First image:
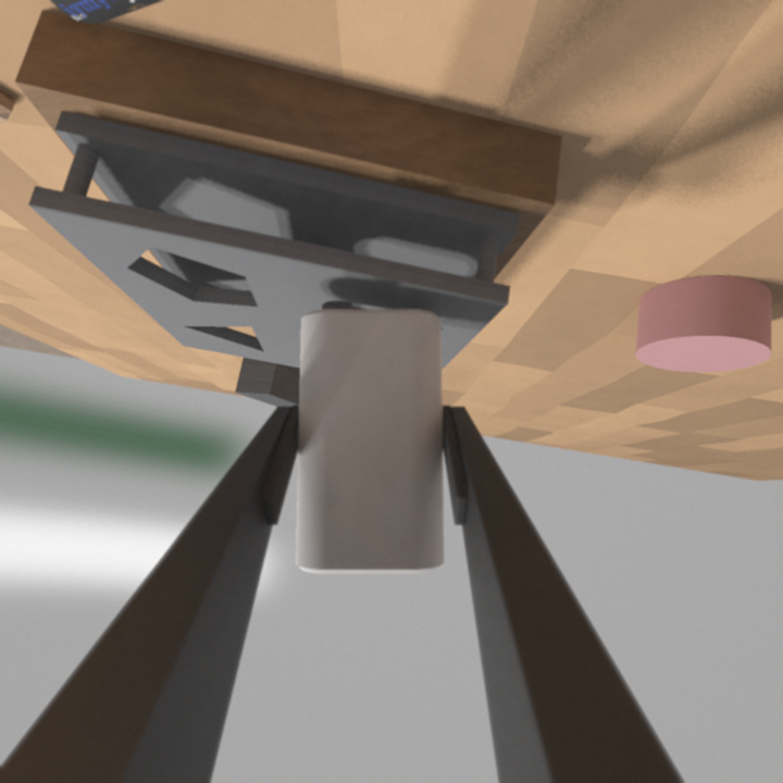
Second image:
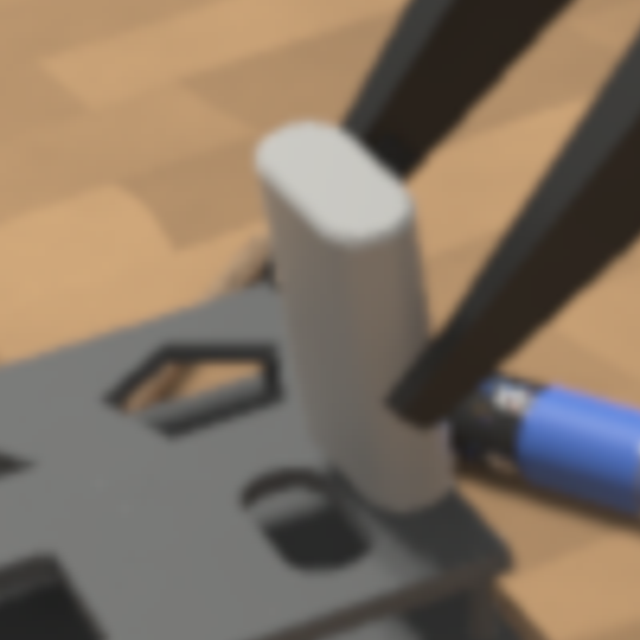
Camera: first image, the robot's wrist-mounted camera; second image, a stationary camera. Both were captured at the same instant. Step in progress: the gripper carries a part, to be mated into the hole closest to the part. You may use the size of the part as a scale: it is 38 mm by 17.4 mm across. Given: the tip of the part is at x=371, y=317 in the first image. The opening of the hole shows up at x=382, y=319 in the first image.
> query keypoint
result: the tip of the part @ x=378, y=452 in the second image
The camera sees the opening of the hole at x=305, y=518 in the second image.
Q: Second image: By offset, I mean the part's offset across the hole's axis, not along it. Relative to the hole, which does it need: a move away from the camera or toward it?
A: toward

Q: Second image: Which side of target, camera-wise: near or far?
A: Far.

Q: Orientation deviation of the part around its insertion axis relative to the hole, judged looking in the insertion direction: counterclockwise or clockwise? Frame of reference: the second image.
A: counterclockwise

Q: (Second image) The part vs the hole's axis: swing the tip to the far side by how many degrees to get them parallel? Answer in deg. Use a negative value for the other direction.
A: -11
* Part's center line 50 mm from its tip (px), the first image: x=370, y=504
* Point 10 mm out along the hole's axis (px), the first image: x=377, y=349
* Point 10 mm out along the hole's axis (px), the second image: x=298, y=473
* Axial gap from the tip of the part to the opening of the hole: 6.3 mm
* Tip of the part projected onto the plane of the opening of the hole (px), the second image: x=382, y=480
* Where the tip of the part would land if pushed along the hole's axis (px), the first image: x=375, y=295
